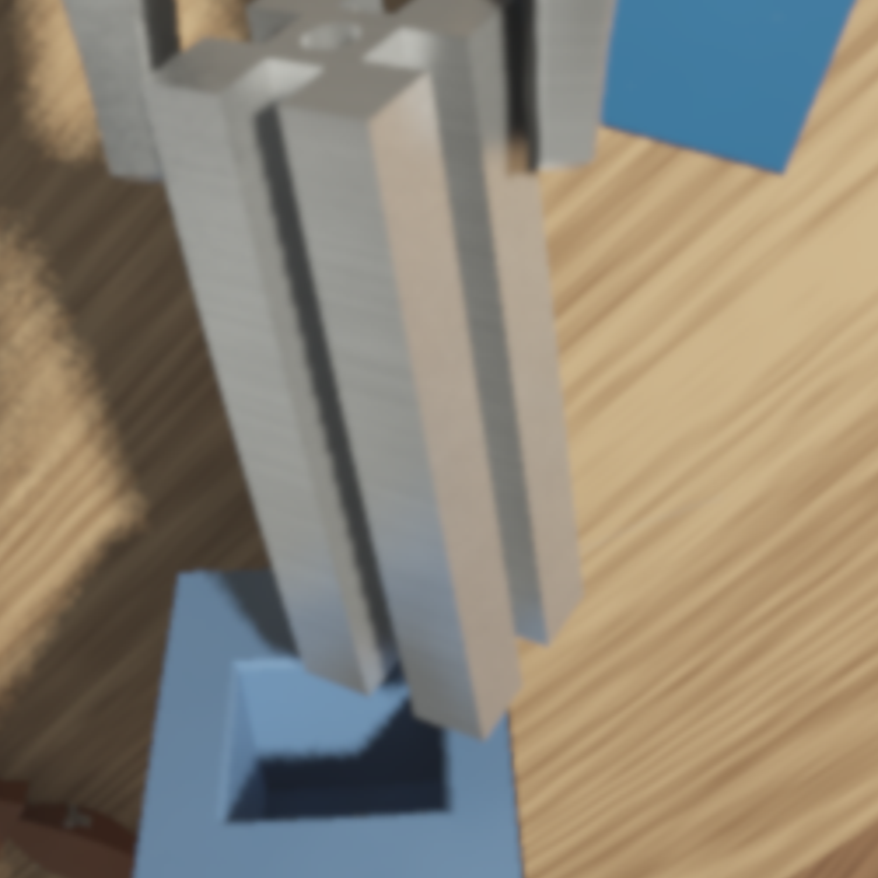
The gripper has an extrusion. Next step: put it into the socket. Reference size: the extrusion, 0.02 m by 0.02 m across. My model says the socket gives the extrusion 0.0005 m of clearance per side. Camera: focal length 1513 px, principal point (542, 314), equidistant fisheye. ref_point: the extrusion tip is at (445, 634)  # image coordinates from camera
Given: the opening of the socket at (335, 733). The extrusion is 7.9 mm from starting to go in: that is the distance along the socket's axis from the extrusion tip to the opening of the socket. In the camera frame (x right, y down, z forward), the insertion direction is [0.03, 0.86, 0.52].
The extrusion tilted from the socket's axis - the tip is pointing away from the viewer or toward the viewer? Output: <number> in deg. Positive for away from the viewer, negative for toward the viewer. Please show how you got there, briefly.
Tip at (445, 634)
50 mm back along its center line: (360, 196)
If it were straight, that would be at (406, 166)
The difference has a component of 22.0 px toward the viewer
At about 5.58 px/mm, that's 22.0 / 5.58 = 3.9 mm
Its back end leans asin(3.9 / 50) = 4° that way, so its tip points away from the viewer
So: +4

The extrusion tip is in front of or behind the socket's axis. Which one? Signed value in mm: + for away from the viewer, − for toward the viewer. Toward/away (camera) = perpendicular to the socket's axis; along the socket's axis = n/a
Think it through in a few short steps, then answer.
Tip at (445, 634), socket at (335, 733)
Gap along the axis ≈ 7.9 mm
Pushed straight in, it lands at (451, 691)
Its miss has a component of 28.3 px away from the viewer
Scale that way ≈ 7.13 px/mm
Offset = 28.3 / 7.13 = 4.0 mm
So: +4.0

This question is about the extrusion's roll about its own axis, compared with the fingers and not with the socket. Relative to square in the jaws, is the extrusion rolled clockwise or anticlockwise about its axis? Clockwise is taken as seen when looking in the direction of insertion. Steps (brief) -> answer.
Across its tip, its midline runs from (361, 603) to (536, 666)
Square in the fingers, that would run from (344, 641) to (548, 626)
So it's rolled about 30° clockwise
So: clockwise

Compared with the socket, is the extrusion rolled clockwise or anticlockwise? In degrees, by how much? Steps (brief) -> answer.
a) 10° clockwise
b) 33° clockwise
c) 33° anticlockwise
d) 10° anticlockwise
Across its tip, its midline runs from (361, 603) to (536, 666)
Matched to the socket, that would run from (344, 645) to (547, 621)
So it's rolled about 33° clockwise
So: b

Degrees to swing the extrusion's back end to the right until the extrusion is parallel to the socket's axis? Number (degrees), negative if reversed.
+5

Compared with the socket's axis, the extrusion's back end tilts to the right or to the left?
left

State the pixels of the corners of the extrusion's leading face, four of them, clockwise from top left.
(412, 539), (583, 595), (483, 742), (305, 672)

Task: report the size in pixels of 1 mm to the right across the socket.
10.1
